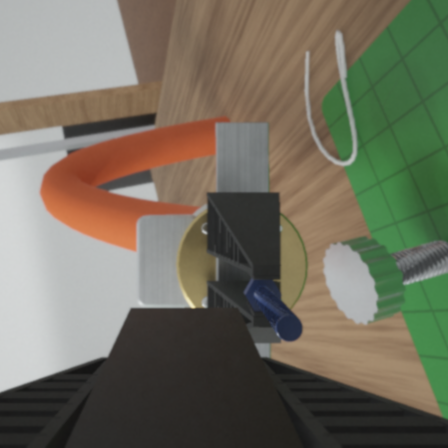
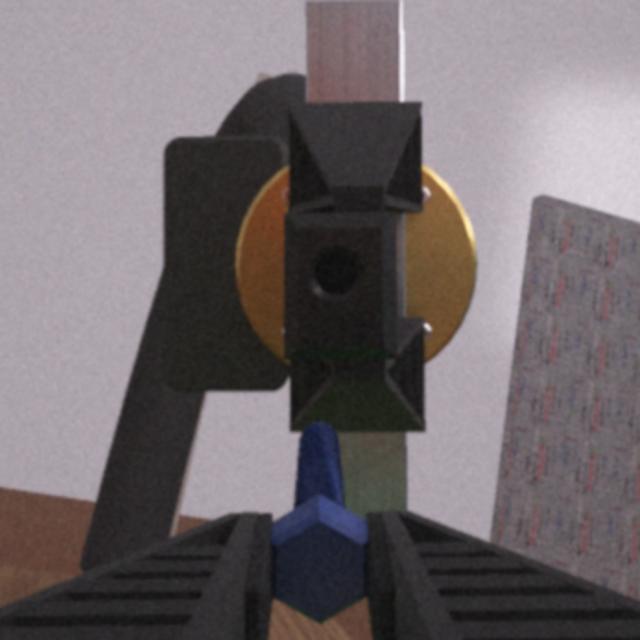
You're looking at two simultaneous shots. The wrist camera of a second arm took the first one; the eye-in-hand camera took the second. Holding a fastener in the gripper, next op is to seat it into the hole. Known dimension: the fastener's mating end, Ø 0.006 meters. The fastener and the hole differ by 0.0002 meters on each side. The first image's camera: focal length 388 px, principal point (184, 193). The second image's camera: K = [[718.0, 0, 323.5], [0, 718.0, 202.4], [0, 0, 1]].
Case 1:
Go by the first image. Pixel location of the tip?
(289, 328)
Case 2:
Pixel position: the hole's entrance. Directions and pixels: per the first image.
(174, 341)
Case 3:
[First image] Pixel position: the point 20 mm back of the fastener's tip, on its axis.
(271, 305)
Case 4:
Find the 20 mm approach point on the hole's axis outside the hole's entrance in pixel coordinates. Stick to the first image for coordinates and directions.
(176, 312)
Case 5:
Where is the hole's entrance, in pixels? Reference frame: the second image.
(336, 273)
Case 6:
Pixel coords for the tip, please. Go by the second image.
(319, 441)
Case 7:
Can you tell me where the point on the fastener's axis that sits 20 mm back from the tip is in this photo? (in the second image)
(319, 496)
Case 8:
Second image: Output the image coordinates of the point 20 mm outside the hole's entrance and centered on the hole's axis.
(332, 283)
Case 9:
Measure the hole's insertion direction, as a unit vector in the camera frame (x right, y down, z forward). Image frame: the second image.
[0.04, 0.04, 1.00]
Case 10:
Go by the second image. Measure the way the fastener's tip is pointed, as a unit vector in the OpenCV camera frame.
[-0.01, 0.01, 1.00]
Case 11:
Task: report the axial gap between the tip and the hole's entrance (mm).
0
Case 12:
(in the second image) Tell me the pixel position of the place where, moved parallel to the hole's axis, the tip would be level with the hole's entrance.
(319, 440)
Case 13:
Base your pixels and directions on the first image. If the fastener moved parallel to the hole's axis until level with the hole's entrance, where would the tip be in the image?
(289, 329)
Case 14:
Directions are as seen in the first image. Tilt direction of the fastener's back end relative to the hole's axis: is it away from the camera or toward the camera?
Away
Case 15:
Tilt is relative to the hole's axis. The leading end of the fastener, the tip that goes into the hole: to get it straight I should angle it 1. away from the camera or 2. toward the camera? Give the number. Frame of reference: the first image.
1
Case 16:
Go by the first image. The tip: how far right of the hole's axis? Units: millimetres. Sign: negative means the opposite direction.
24
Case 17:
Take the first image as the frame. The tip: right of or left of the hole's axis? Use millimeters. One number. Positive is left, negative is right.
-24
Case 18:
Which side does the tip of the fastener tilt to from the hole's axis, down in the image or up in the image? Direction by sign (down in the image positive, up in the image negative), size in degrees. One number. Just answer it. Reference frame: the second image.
-2
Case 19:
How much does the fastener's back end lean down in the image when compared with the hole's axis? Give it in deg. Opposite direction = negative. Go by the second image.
2
